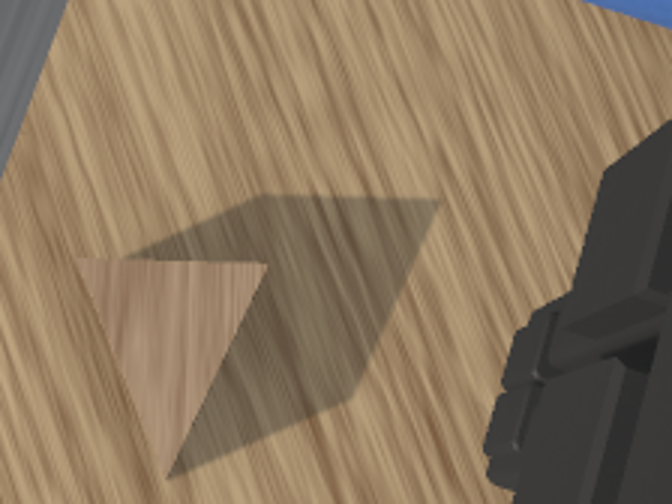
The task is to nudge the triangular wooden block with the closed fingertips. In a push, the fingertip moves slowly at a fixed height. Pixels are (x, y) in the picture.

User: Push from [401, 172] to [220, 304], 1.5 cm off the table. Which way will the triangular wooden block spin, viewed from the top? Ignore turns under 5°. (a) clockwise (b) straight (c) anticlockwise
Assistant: b
